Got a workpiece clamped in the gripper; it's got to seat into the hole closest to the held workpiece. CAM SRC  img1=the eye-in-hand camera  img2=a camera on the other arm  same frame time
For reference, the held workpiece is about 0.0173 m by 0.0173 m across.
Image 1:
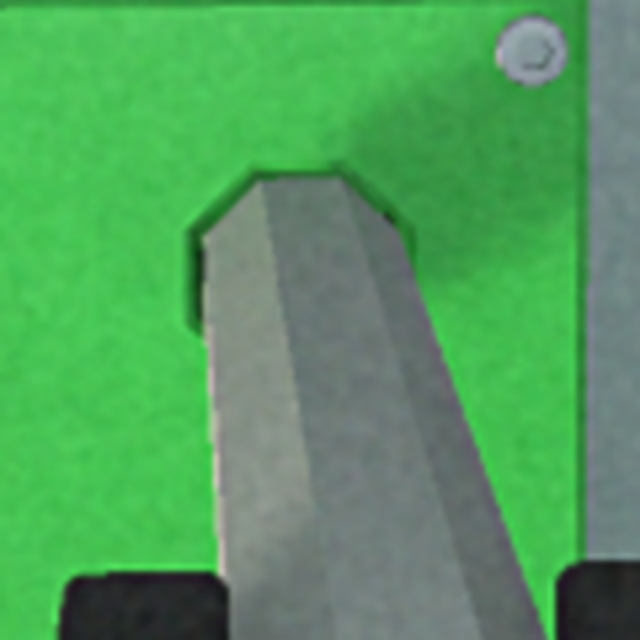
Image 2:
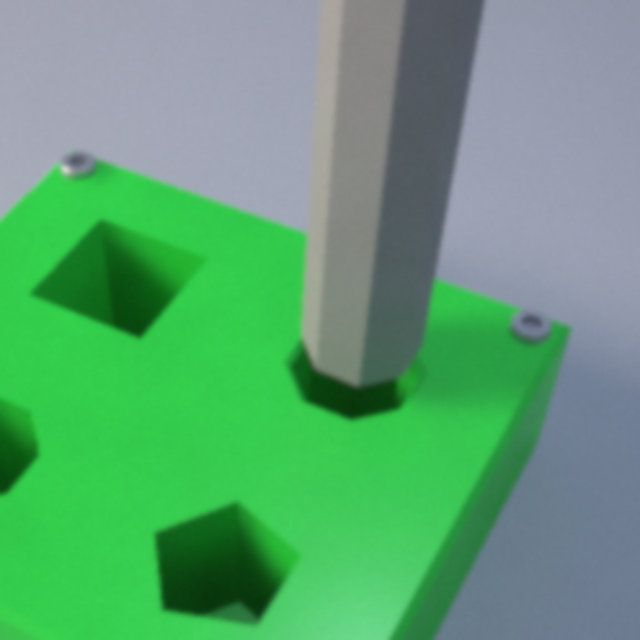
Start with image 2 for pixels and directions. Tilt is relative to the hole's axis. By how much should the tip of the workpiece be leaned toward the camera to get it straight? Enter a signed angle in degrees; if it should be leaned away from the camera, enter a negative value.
3°
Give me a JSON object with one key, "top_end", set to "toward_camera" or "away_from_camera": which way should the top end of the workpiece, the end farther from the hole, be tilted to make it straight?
{"top_end": "away_from_camera"}
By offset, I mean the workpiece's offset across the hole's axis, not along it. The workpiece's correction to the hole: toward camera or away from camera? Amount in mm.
Toward camera, 1.2 mm.
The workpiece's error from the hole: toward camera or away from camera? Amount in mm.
Away from camera, 1.2 mm.
